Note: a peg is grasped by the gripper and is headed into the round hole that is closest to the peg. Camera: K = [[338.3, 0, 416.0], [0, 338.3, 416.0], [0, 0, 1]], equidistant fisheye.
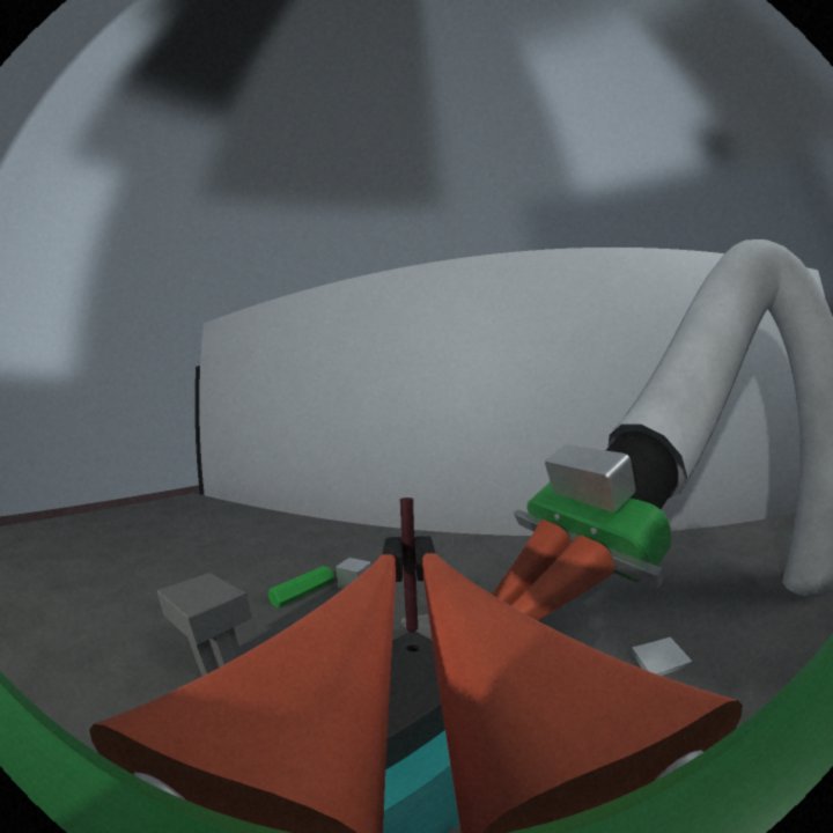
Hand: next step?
It's lined up and straight, so push it straight in.
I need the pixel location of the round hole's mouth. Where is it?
(413, 647)
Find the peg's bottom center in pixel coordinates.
(412, 631)
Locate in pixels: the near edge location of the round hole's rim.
(413, 651)
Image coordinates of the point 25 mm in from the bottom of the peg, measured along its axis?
(410, 583)
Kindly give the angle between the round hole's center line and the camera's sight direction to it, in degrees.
51 deg
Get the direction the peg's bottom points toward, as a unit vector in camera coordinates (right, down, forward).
[0.03, 1.00, -0.01]
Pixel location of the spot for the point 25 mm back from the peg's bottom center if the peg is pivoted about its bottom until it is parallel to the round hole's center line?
(410, 583)
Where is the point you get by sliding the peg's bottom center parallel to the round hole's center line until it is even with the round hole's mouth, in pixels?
(413, 647)
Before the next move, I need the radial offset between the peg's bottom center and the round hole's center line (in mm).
0.0 mm
